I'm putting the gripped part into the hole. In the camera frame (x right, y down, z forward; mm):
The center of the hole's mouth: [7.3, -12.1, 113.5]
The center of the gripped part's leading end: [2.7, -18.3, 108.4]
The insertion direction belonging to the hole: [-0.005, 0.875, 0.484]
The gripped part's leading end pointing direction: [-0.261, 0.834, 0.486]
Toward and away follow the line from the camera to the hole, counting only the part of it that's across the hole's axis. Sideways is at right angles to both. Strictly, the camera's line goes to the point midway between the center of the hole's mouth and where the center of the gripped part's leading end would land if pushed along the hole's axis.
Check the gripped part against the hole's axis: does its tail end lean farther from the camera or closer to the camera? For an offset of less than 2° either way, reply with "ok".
ok
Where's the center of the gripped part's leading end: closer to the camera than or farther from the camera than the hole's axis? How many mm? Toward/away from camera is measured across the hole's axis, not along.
closer, 2 mm
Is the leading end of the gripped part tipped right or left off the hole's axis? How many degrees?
left, 15°
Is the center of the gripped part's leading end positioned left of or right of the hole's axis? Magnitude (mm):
left, 5 mm
